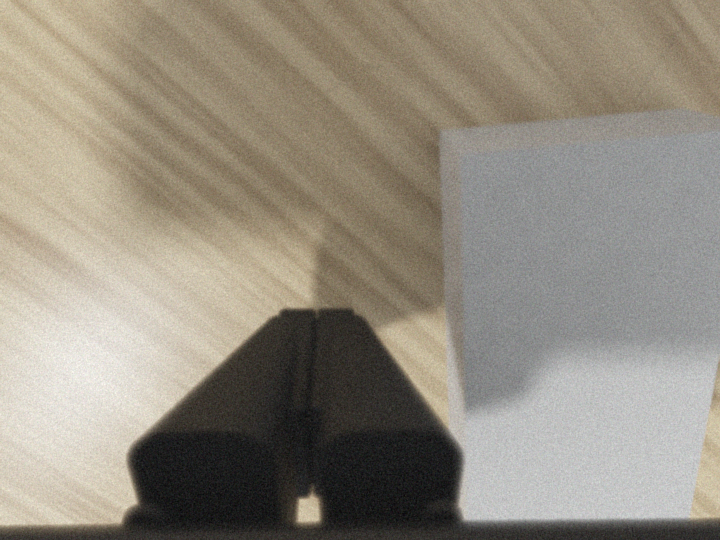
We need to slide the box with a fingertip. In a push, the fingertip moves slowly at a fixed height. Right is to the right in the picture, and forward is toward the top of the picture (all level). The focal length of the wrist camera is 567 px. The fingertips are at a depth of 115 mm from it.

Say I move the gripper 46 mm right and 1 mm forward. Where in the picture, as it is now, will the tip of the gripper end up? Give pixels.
(547, 341)

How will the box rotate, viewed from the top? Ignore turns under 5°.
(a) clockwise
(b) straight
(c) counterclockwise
b
